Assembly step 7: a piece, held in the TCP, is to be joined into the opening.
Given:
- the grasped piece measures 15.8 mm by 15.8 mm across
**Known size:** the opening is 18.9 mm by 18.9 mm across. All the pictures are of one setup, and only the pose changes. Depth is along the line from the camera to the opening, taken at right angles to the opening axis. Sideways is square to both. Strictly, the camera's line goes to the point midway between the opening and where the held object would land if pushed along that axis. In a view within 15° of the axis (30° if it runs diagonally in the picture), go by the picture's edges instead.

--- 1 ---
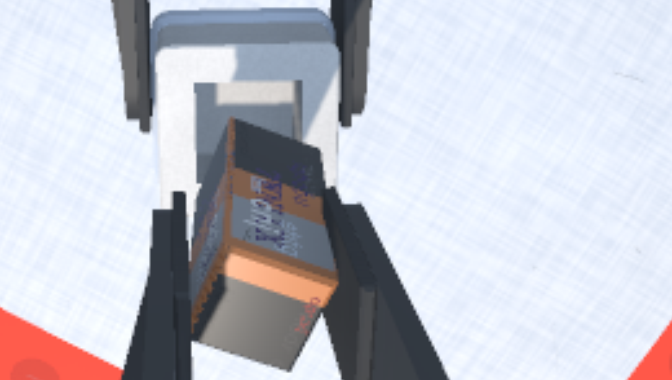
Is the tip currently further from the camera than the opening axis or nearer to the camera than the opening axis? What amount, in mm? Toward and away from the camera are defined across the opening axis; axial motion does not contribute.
further, 2 mm
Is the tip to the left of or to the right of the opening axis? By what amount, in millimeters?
0 mm
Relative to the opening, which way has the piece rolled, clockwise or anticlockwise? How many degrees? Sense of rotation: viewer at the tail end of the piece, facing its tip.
clockwise, 21°

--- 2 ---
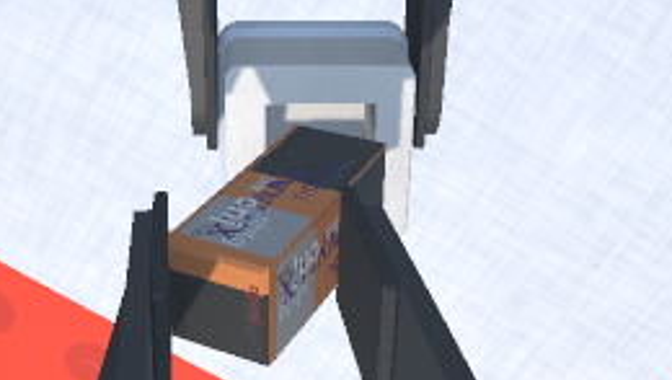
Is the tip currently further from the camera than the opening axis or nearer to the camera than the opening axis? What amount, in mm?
0 mm
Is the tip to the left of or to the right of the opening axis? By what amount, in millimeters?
right, 3 mm
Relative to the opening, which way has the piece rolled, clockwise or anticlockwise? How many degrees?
0°

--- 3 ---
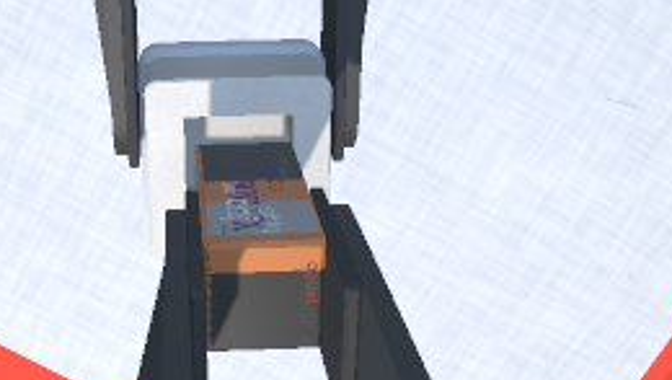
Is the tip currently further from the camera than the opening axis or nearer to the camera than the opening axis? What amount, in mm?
0 mm
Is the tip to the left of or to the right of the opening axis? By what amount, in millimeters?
0 mm
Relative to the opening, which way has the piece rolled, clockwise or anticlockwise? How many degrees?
0°

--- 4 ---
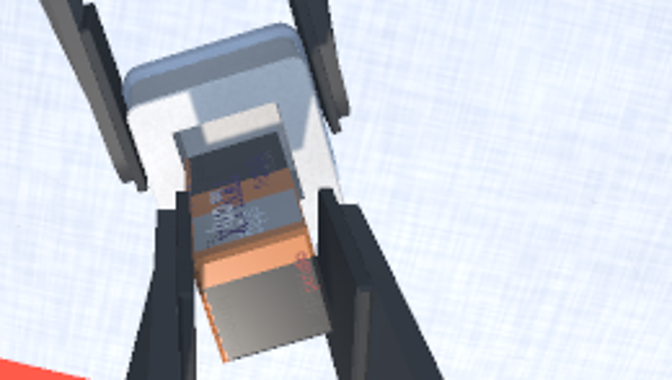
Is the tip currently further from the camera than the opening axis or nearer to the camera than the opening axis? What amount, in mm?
0 mm
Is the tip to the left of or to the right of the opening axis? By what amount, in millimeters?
0 mm
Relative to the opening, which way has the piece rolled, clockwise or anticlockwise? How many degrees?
0°

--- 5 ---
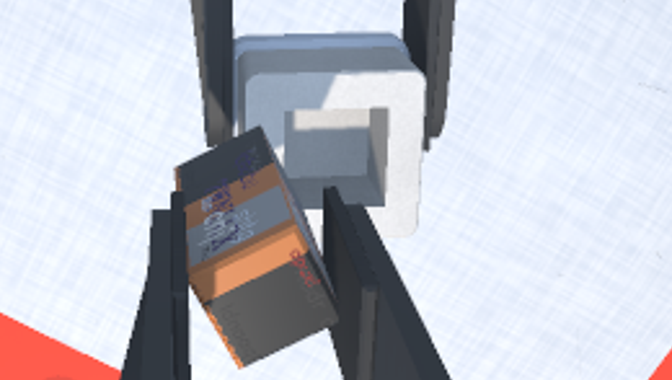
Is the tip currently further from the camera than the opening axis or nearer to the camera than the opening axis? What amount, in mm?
nearer, 7 mm
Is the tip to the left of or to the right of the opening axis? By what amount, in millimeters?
left, 17 mm
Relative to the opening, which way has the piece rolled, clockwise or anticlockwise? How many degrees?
anticlockwise, 26°

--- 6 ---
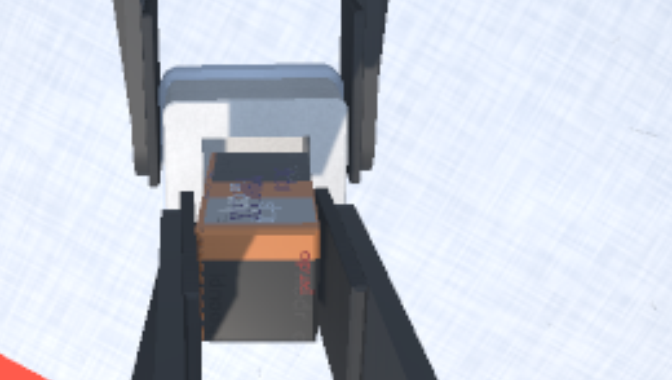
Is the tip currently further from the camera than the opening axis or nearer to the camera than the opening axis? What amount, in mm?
nearer, 2 mm
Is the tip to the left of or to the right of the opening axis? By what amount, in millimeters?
0 mm
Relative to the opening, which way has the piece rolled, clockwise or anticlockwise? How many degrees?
0°

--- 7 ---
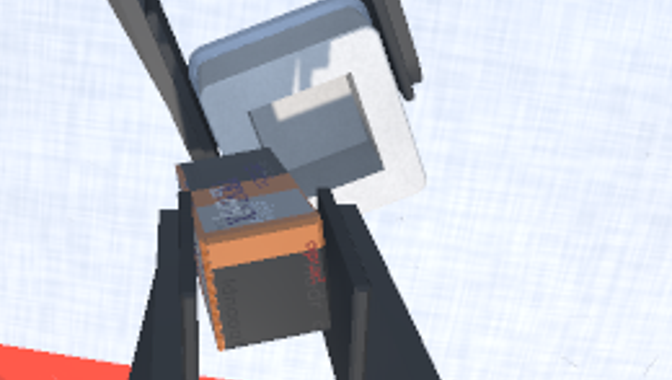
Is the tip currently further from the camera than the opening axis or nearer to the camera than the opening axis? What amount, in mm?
further, 3 mm
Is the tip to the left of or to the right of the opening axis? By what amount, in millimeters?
left, 17 mm
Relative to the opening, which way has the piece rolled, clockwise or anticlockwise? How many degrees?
clockwise, 12°
